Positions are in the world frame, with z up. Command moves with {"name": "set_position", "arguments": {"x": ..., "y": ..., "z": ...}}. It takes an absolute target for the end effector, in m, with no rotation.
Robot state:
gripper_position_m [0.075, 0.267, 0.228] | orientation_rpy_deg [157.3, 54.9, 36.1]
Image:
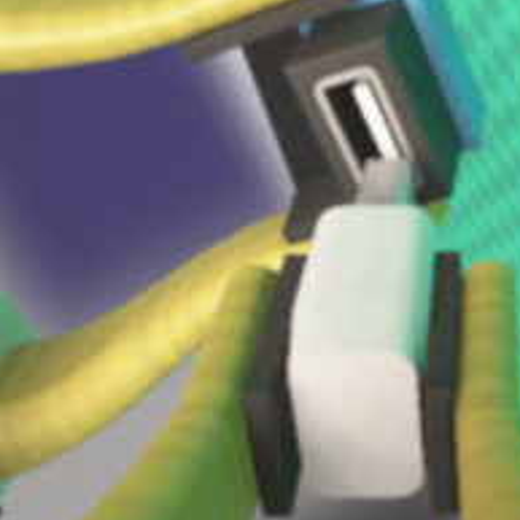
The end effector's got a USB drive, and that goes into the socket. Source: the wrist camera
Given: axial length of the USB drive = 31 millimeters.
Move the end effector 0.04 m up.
{"name": "set_position", "arguments": {"x": 0.075, "y": 0.267, "z": 0.268}}
